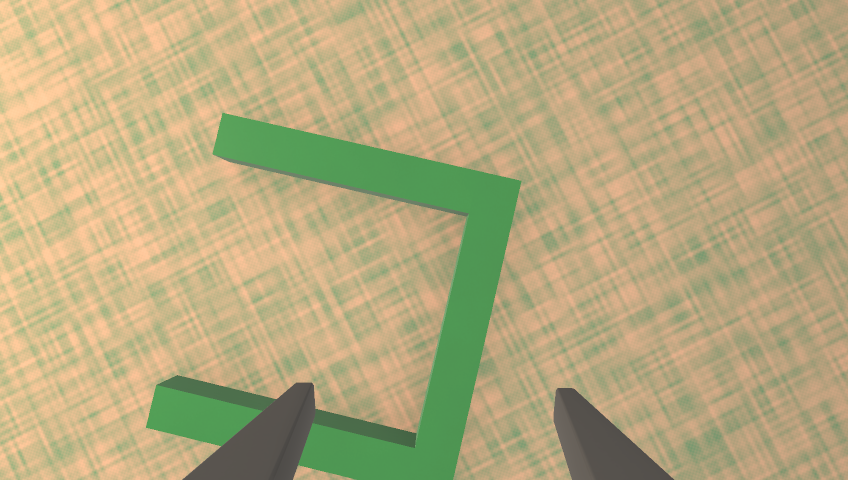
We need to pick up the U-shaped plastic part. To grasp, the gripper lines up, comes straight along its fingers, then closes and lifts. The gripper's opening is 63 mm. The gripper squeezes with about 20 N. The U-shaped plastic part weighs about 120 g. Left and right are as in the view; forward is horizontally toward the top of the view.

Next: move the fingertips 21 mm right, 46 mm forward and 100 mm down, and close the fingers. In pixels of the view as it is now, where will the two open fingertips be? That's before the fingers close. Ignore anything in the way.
(412, 236) and (551, 238)

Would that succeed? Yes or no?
Yes
